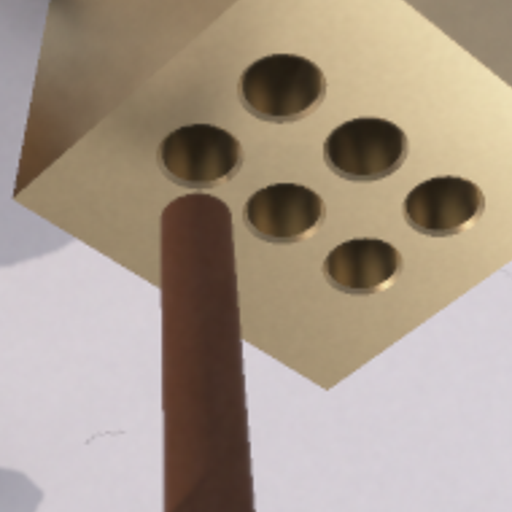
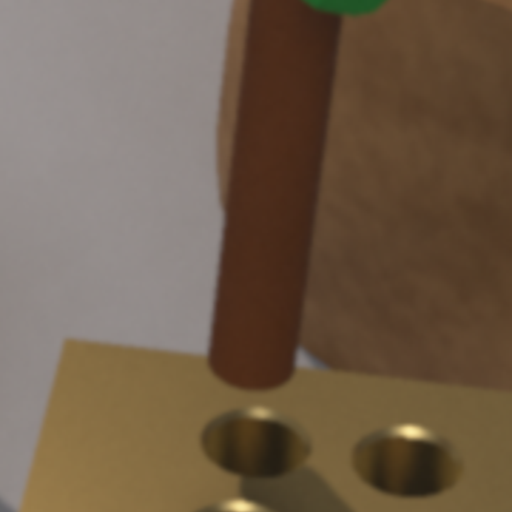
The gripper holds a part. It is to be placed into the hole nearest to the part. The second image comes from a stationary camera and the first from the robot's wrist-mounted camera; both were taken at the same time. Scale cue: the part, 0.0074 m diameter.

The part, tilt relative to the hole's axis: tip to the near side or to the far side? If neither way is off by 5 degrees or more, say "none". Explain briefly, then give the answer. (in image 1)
Tip at (196, 220)
30 mm back along its center line: (207, 469)
If it were straight, that would be at (190, 477)
The difference has a component of 6.9 px to the near side
At about 7.45 px/mm, that's 6.9 / 7.45 = 0.9 mm
Its back end leans asin(0.9 / 30) = 2° that way, so its tip points to the far side
=> none
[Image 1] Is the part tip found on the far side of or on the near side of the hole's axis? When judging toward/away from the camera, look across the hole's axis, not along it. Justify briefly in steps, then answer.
Image 1: tip at (196, 220), hole at (200, 157)
Image 2: tip at (251, 362), hole at (256, 442)
Let g be the gap along the axis, d the offset away from image 1's camera, and s the offset to the right in image 1
s ≈ -0.3 mm
In image 1 it looks 6.4 mm out along the axis: 0.67 g + 0.74 d = 6.4
In image 2 it looks 6.7 mm out along the axis: 0.78 g - 0.37 d - 0.51 s = 6.7
Solving: g = 8.7 mm, d = 0.7 mm
=> far side
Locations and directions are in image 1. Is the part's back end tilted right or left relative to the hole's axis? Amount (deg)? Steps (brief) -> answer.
Tip at (196, 220)
30 mm back along its center line: (207, 469)
If it were straight, that would be at (190, 477)
The difference has a component of 17.0 px right
At about 11.95 px/mm, that's 17.0 / 11.95 = 1.4 mm
Its back end leans asin(1.4 / 30) = 3° that way, so its tip points left
=> right, 3 degrees
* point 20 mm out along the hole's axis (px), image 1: (197, 299)
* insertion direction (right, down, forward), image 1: [-0.06, -0.53, 0.84]
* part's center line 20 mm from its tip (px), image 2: (275, 173)
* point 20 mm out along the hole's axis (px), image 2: (267, 254)
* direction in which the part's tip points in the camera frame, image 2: [-0.01, 0.82, 0.57]
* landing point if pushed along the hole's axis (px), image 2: (246, 443)
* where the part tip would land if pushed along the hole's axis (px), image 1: (197, 162)
